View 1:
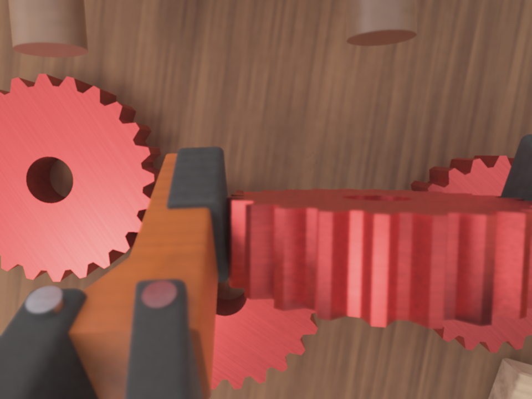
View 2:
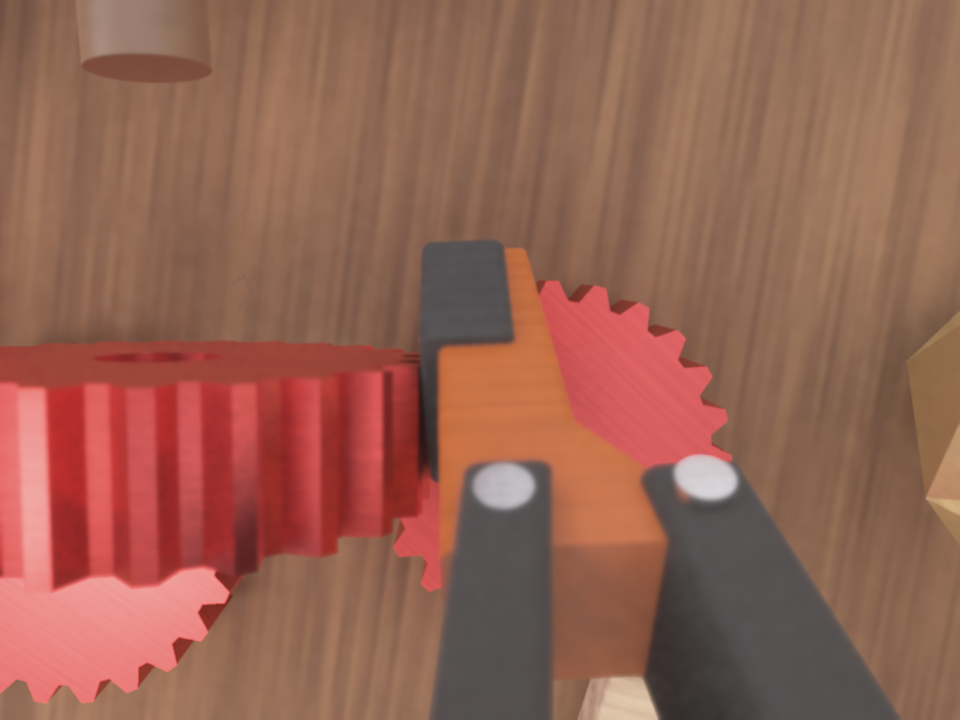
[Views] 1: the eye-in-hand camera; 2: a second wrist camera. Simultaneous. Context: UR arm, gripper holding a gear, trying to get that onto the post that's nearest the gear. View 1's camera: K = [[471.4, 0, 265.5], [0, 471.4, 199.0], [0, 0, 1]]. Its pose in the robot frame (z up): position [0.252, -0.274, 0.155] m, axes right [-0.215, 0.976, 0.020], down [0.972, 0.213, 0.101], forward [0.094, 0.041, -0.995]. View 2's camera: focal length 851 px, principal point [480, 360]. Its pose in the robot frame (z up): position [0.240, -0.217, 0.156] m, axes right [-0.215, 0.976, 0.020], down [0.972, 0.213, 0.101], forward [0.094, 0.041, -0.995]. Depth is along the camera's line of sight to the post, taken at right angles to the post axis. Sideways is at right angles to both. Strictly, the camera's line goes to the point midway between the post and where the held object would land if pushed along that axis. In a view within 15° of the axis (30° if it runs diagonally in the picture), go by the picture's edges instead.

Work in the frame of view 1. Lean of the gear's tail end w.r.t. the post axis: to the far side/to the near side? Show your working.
If it were straight, the gear would be seen about 96° from end-on
It's seen about 94° from end-on
Its tail end leans 96 - 94 = 2° to the near side, so its leading end points to the far side
=> near side

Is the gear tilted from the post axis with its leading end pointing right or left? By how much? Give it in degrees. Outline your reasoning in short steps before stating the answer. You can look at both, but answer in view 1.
Leading end at [377, 197]
10 mm back along its center line: [375, 246]
If it were straight, that would be at [377, 246]
The difference has a component of 2.3 px left
At about 5.04 px/mm, that's 2.3 / 5.04 = 0.5 mm
Its tail end leans asin(0.5 / 10) = 3° that way, so its leading end points right
=> 3° right
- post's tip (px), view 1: [381, 38]
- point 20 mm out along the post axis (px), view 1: [382, 141]
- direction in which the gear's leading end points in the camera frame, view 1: [0.01, -1.00, -0.08]
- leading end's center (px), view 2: [159, 357]
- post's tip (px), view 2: [148, 69]
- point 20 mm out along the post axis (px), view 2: [163, 255]
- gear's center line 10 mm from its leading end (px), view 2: [161, 445]
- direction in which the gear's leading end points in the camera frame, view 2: [0.01, -1.00, -0.08]
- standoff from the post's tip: 31.2 mm
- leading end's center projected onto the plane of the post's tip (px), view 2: [136, 69]
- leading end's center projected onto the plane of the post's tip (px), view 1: [374, 38]

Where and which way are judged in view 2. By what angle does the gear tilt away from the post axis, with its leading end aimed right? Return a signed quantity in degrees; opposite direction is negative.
3

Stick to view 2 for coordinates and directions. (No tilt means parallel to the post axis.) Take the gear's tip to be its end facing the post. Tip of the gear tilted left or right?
Right
